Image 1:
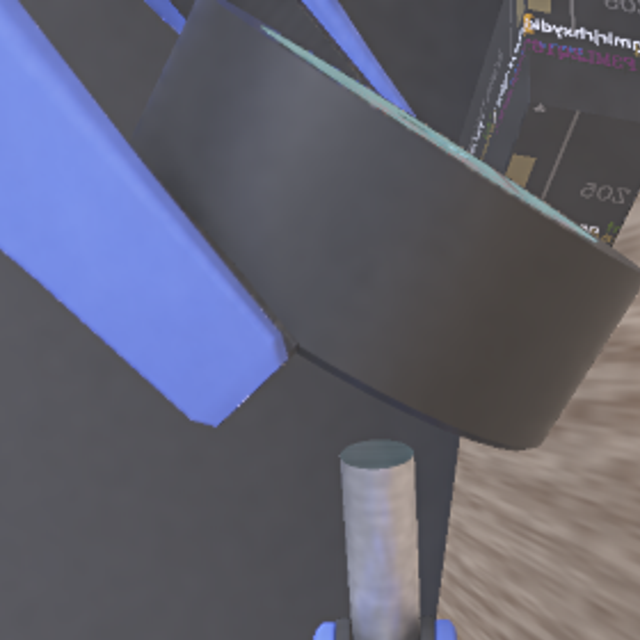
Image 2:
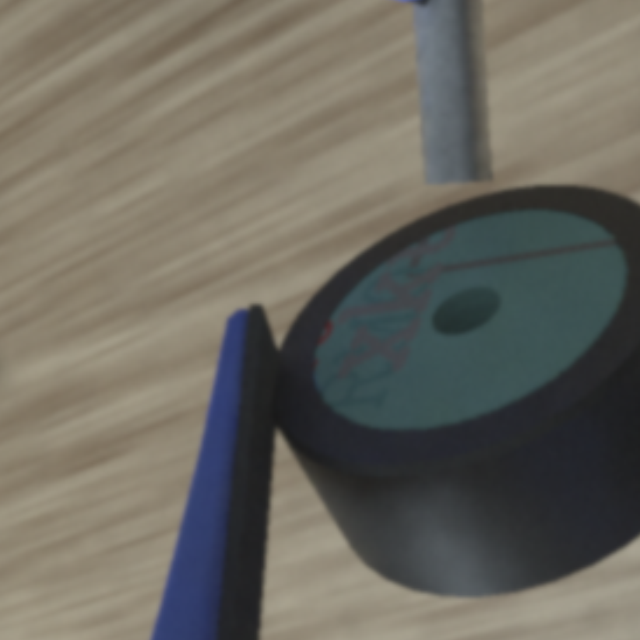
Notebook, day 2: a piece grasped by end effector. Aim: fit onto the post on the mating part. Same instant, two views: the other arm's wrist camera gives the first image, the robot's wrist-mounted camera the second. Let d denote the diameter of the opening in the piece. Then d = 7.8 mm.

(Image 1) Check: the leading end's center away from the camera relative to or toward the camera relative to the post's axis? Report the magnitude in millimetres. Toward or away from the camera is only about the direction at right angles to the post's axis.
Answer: away, 1.6 mm

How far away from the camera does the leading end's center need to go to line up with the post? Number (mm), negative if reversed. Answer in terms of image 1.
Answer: -1.6

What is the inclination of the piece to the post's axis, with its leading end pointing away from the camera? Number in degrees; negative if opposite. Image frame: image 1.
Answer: -6.3

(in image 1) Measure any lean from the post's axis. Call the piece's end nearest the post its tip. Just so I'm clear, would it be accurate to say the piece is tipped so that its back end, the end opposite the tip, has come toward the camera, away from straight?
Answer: No

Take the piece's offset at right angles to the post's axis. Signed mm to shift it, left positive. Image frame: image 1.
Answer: -3.4 mm

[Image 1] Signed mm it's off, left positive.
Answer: 3.4 mm

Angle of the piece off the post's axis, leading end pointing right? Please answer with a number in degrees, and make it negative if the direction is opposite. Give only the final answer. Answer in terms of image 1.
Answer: -33.0
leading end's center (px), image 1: [332, 319]
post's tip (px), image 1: [376, 454]
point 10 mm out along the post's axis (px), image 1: [371, 356]
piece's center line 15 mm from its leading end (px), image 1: [412, 174]
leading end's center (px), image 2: [466, 310]
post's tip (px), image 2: [458, 182]
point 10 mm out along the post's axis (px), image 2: [463, 275]
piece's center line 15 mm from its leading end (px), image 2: [513, 412]
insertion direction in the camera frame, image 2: [-0.05, -0.99, -0.15]
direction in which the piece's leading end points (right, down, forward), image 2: [-0.33, -0.74, -0.59]
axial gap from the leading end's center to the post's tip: 13.3 mm
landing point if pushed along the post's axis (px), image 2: [458, 183]
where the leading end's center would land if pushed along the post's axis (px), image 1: [341, 449]

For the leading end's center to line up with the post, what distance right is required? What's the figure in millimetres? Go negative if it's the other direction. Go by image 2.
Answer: 0.0
